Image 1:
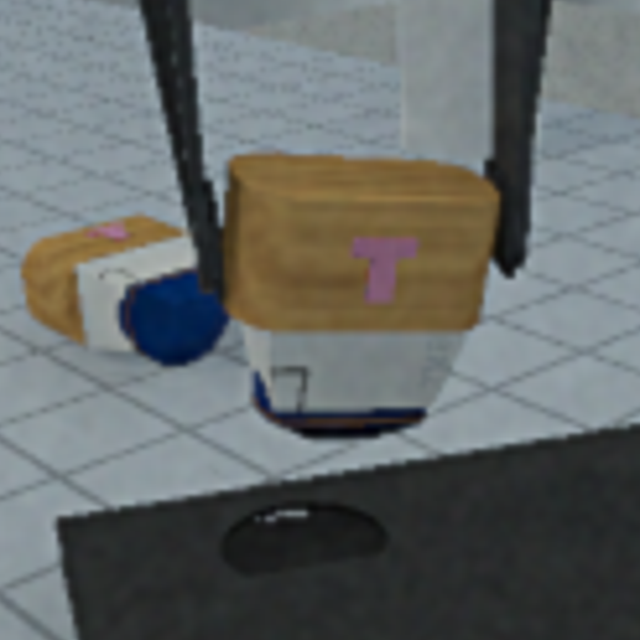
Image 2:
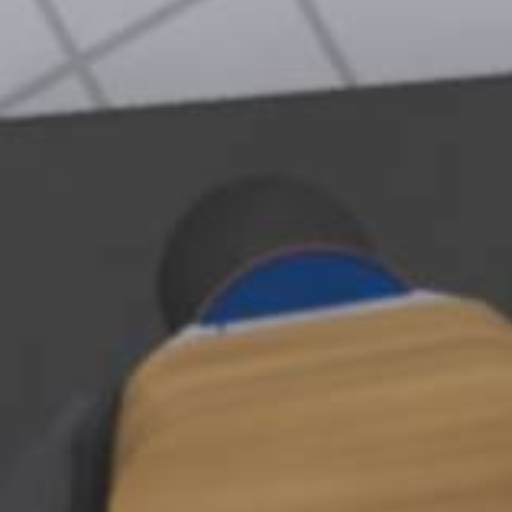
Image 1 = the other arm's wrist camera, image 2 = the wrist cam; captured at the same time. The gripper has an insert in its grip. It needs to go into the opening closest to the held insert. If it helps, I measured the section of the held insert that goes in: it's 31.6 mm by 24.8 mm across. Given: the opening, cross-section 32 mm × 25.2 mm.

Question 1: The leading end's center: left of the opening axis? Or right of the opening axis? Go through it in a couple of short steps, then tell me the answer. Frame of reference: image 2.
Leading end at (307, 359), opening at (268, 285)
Gap along the axis ≈ 24.3 mm
Pushed straight in, it lands at (315, 305)
Its miss has a component of 49.9 px right
Scale that way ≈ 6.94 px/mm
Offset = 49.9 / 6.94 = 7.2 mm
=> Right
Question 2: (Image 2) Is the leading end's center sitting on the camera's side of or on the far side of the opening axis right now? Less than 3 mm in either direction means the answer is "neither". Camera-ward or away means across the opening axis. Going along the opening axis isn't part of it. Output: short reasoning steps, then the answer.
Image 2: leading end at (307, 359), opening at (268, 285)
Image 1: leading end at (335, 430), opening at (304, 541)
Let g be the gap along the axis, d the offset away from image 2's camera, and s the offset to the right in image 2
s ≈ 7.2 mm
In image 2 it looks 7.3 mm out along the axis: 0.26 g + 0.96 d - 0.07 s = 7.3
In image 1 it looks 20.0 mm out along the axis: 0.86 g - 0.5 d - 0.04 s = 20.0
Solving: g = 24.5 mm, d = 1.5 mm
=> neither
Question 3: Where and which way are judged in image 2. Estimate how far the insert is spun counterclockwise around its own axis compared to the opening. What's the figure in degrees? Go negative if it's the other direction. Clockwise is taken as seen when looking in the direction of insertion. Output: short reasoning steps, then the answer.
Across its leading end, its midline runs from (252, 368) to (361, 350)
Matched to the opening, that would run from (252, 366) to (361, 351)
So it's rolled about 2° counterclockwise
=> 2
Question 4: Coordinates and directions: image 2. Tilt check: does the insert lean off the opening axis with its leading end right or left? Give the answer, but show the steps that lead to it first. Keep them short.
Leading end at (307, 359)
30 mm back along its center line: (338, 454)
If it were straight, that would be at (294, 450)
The difference has a component of 43.4 px right
At about 9.64 px/mm, that's 43.4 / 9.64 = 4.5 mm
Its tail end leans asin(4.5 / 30) = 9° that way, so its leading end points left
=> Left
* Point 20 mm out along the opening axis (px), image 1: (298, 449)
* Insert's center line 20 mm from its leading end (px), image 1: (347, 329)
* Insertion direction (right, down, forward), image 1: [0.02, 0.87, 0.49]
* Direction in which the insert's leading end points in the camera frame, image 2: [-0.14, -0.03, 0.99]
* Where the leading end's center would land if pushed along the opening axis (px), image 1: (341, 544)
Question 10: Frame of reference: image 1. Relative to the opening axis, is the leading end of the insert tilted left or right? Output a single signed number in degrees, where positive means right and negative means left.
-9
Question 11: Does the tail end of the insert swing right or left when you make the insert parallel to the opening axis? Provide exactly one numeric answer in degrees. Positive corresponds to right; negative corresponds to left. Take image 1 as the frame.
-9
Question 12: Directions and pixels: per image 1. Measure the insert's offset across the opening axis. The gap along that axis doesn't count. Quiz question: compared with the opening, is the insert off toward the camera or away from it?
Toward it
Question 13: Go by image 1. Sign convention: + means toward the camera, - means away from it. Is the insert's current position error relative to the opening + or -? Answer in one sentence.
The error is +.
